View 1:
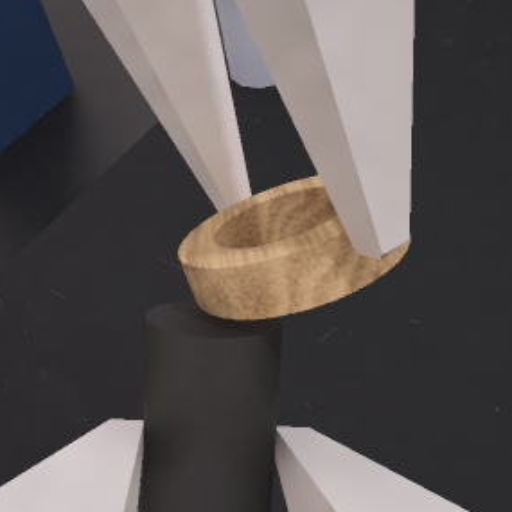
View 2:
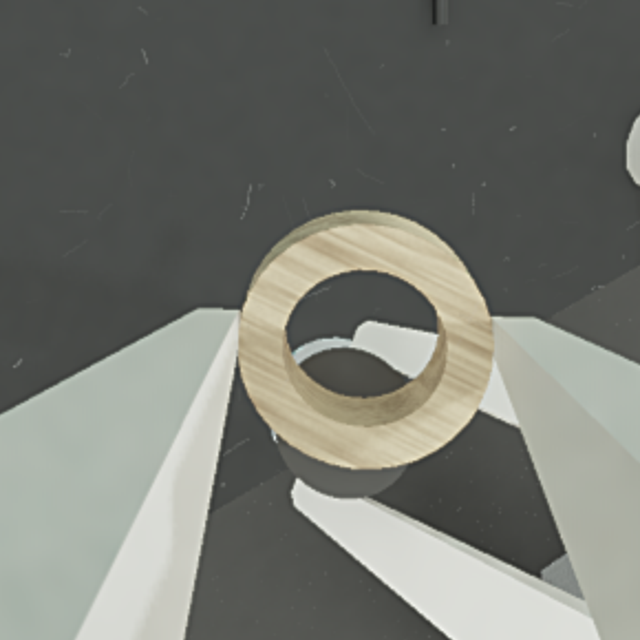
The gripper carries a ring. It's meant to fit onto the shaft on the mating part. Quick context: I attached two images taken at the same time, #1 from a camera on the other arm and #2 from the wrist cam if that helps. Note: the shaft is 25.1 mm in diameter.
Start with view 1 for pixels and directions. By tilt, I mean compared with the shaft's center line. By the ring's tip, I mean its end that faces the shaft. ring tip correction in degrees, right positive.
-21

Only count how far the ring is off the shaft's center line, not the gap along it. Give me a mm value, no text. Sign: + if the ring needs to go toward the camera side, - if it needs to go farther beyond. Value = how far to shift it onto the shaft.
6

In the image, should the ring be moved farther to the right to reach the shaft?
No

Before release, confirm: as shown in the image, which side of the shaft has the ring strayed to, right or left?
Right

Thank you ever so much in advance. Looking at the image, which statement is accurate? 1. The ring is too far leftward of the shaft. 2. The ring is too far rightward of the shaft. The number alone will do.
2

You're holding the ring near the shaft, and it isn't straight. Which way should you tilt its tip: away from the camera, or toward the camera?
toward

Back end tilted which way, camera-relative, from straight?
Toward the camera.

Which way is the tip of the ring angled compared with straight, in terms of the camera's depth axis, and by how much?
Away from the camera, 11°
